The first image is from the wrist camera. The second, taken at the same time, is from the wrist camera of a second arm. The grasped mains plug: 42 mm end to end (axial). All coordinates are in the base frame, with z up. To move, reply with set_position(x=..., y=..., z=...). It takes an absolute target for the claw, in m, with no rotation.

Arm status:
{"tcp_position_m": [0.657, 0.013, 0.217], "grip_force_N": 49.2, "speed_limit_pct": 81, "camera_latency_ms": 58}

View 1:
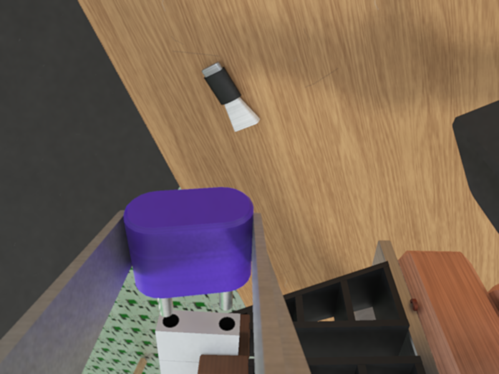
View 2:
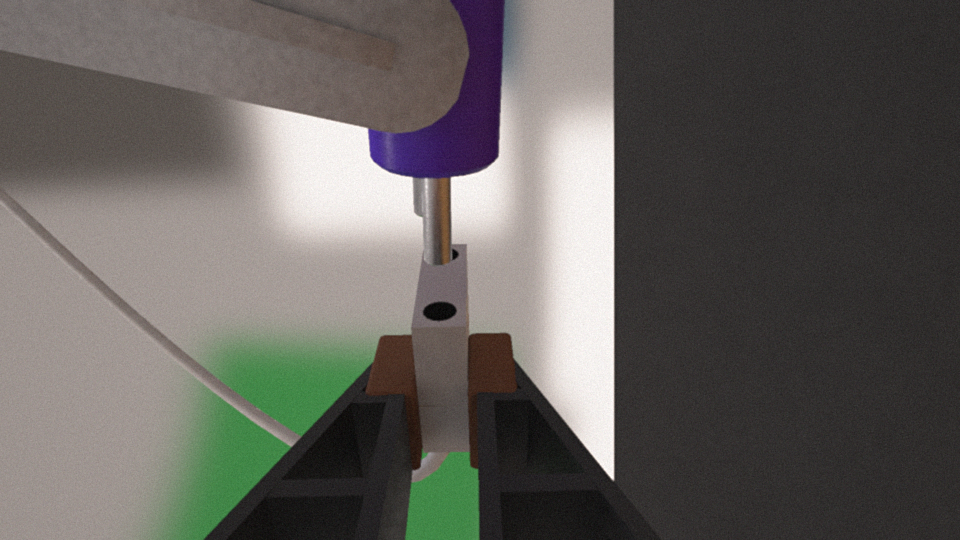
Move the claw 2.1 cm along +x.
set_position(x=0.678, y=0.013, z=0.217)
